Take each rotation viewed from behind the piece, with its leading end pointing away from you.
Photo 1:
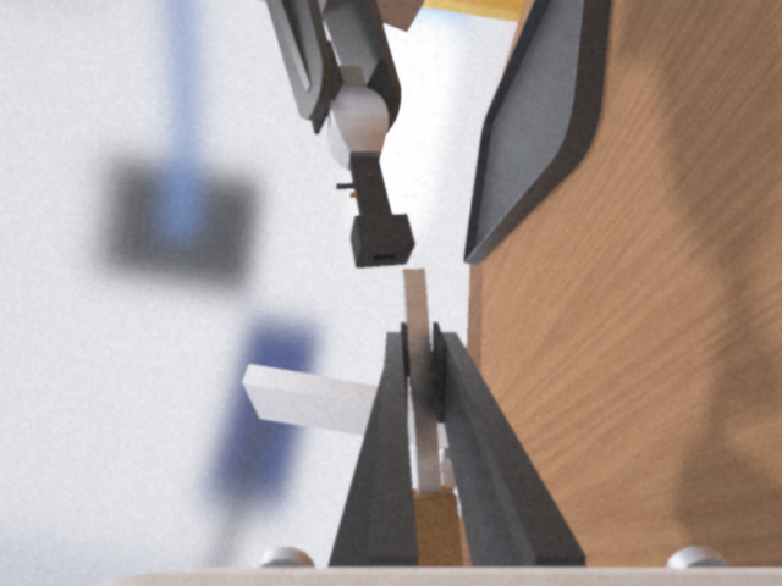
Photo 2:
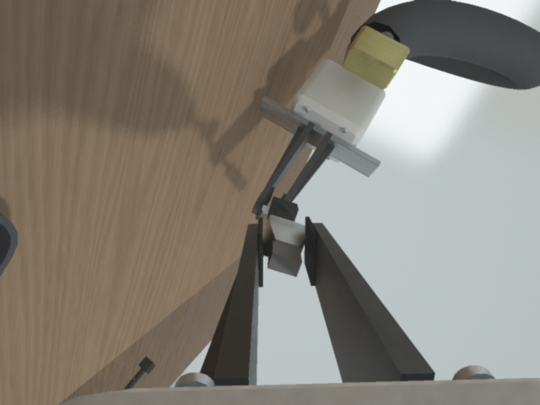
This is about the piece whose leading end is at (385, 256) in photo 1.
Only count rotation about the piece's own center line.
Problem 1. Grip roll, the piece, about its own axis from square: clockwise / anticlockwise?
Clockwise
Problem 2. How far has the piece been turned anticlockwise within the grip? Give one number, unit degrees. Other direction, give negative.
-18
